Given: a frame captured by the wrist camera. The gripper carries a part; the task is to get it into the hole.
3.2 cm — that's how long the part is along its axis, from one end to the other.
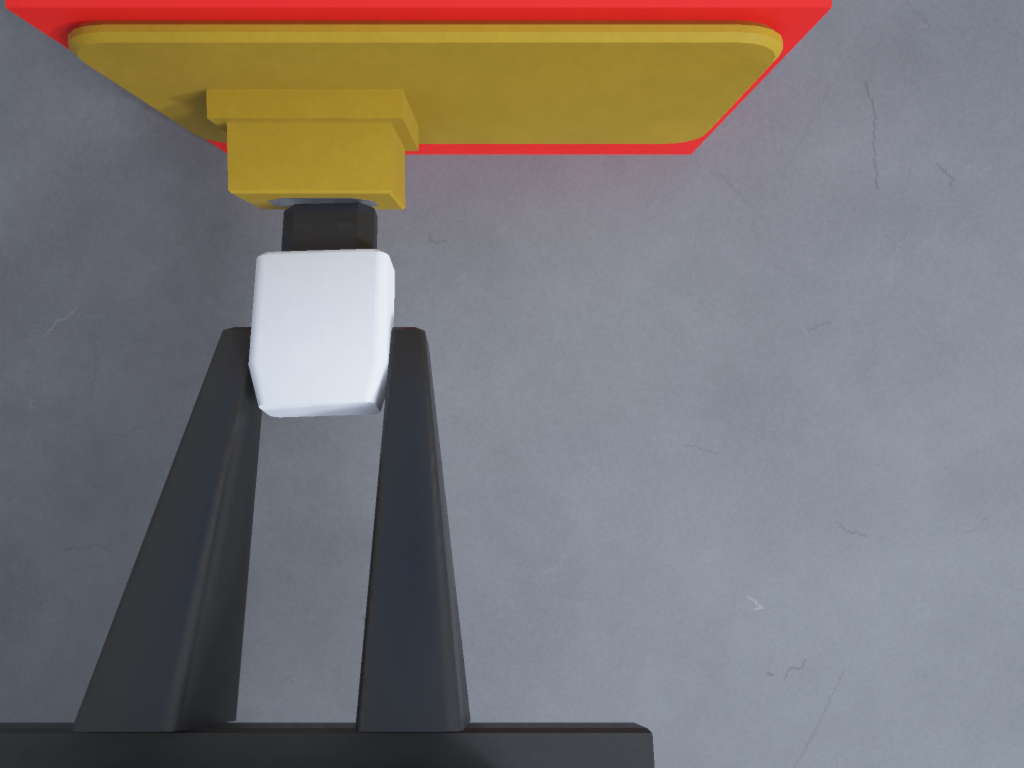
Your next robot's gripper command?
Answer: Swing the part's back end 3 degrees right and 20 degrees farther from the camera, pivoting on its tip. Move the part 1.1 mm left and 0.7 mm closer to the camera. Then guide it straight in.
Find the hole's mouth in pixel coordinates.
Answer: (322, 202)
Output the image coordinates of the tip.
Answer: (329, 209)
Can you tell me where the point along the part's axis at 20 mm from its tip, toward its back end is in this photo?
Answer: (324, 330)
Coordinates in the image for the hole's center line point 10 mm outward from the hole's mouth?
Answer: (323, 267)
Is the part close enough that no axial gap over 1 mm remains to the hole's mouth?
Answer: yes
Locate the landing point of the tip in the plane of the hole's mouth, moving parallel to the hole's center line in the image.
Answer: (329, 203)
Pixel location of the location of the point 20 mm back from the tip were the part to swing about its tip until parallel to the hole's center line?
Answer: (331, 338)
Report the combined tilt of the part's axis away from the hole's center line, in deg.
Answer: 20
